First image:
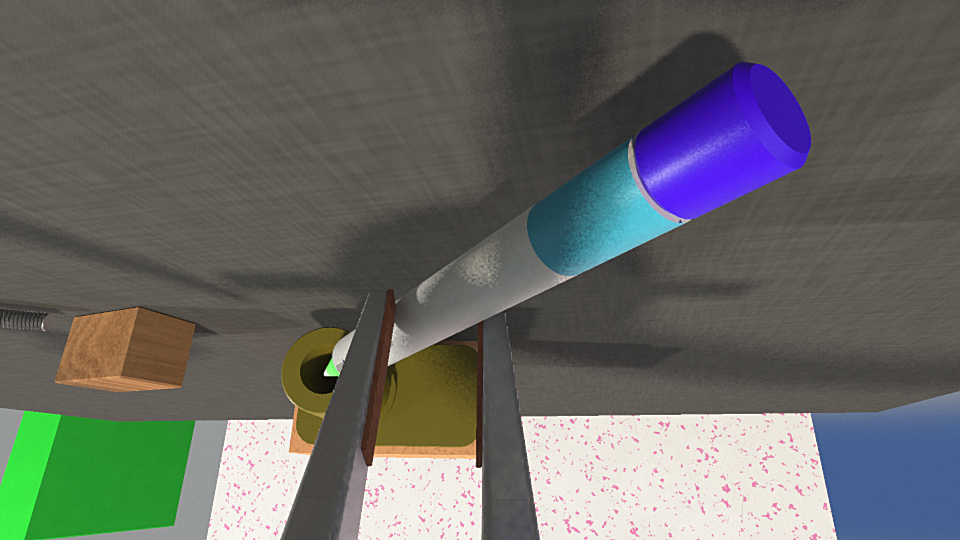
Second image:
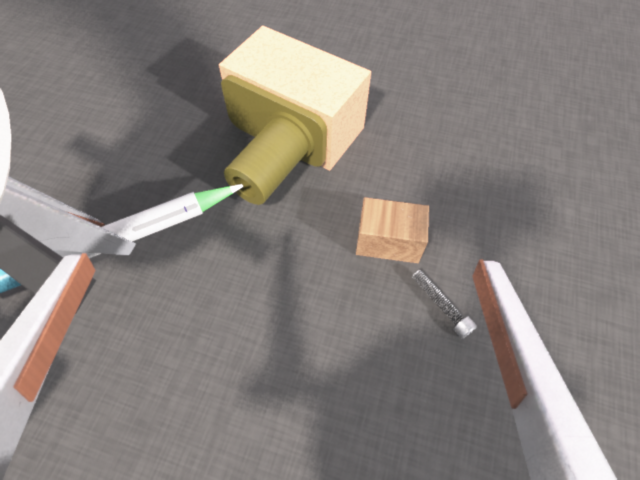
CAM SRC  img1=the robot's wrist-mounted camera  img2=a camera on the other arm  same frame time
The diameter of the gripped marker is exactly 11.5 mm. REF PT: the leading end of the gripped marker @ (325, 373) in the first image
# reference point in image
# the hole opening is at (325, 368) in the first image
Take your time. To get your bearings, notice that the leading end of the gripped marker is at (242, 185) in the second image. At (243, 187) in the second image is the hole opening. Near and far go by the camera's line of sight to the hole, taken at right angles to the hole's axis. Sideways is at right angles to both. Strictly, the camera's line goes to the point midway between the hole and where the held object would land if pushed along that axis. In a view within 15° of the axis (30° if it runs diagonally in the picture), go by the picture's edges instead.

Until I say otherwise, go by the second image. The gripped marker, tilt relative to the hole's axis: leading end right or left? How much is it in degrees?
Right, 26°
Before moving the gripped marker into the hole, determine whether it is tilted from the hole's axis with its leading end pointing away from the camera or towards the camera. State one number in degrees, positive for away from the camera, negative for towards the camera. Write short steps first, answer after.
If it were straight, the gripped marker would be seen about 66° from end-on
It's seen about 86° from end-on
Its tail end leans 86 - 66 = 20° away from the camera, so its leading end points towards the camera
=> -20
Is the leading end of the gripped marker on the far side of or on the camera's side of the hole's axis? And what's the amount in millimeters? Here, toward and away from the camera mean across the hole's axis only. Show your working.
The second image: leading end at (242, 185), hole at (243, 187)
The first image: leading end at (325, 373), hole at (325, 368)
Let g be the gap along the axis, d the offset away from the second image's camera, and s the offset to the right in the second image
s ≈ -1.2 mm
In the second image it looks 0.0 mm out along the axis: 0.91 g + 0.41 d = 0.0
In the first image it looks 1.0 mm across the axis (down is positive): -1.0 d + 0.06 s = 1.0
Solving: g = 0.5 mm, d = -1.1 mm
=> Camera's side, 1.1 mm
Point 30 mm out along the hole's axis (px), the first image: (291, 344)
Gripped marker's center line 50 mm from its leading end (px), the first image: (398, 331)
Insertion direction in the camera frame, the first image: [-0.01, 0.37, 0.93]
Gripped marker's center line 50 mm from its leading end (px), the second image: (145, 223)
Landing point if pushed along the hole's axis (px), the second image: (242, 184)
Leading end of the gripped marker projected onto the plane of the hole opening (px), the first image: (326, 374)
